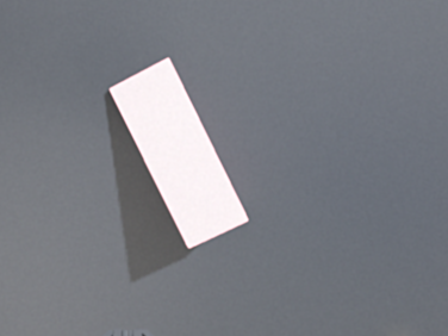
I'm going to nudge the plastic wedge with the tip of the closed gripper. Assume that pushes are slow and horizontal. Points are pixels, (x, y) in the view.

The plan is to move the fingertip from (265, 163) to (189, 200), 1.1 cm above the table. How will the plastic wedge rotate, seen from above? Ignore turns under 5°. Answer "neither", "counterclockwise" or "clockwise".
clockwise

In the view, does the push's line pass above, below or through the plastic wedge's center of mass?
Below it

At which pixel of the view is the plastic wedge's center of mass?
(187, 171)

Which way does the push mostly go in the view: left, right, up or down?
left
